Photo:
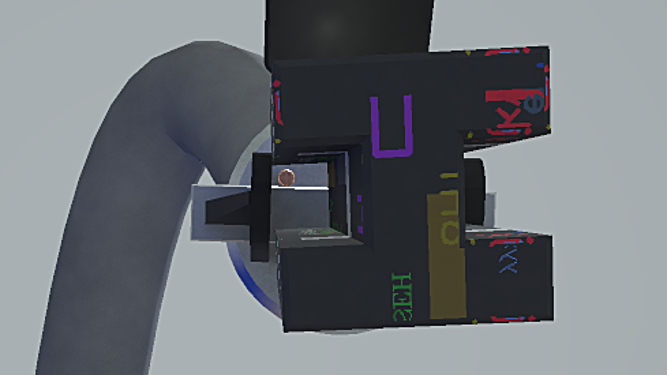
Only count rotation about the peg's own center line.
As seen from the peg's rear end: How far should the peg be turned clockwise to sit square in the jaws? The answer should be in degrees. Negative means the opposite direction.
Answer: -4
